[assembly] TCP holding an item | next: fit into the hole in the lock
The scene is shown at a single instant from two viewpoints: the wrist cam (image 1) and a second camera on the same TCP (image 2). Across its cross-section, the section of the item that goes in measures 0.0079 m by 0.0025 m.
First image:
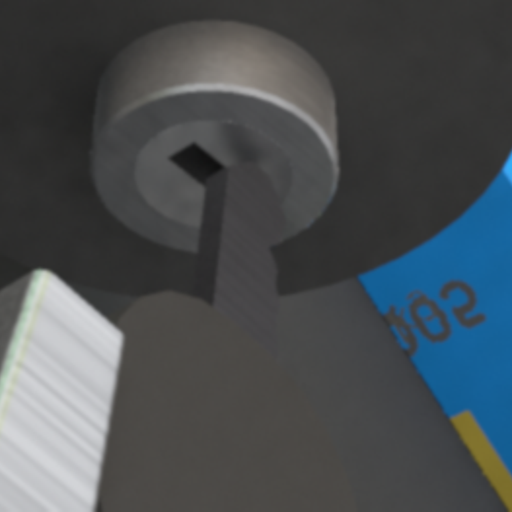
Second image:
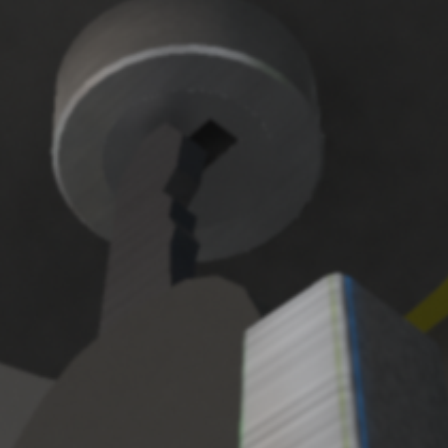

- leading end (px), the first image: (250, 175)
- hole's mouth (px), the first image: (213, 175)
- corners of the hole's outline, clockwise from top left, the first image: (166, 157), (194, 141), (259, 193), (232, 208)
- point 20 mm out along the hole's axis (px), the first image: (208, 375)
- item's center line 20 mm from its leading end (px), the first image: (233, 361)
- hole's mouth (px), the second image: (188, 160)
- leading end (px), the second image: (167, 138)
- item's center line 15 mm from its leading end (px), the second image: (152, 285)
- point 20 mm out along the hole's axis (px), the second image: (196, 348)
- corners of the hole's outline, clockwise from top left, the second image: (137, 180), (210, 117), (239, 139), (166, 202)
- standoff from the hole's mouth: 1.2 mm
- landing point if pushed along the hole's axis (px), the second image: (166, 129)
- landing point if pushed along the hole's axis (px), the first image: (250, 165)
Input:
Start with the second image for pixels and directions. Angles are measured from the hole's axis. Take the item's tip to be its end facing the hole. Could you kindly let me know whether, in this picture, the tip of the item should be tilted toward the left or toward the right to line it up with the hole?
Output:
The tip should be tilted toward the left.
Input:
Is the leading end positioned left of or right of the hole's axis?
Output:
left
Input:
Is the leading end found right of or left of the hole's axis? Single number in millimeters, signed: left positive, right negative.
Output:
1.6
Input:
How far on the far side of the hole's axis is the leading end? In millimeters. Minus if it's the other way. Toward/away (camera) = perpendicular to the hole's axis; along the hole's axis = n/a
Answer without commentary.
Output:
-3.1
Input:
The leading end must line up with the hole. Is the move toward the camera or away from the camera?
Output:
away
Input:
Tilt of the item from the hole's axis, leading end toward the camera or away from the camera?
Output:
toward
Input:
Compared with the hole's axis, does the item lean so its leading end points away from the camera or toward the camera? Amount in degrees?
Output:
4 degrees toward
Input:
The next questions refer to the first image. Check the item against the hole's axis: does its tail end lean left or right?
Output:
left
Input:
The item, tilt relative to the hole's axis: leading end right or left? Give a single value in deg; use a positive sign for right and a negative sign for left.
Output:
4
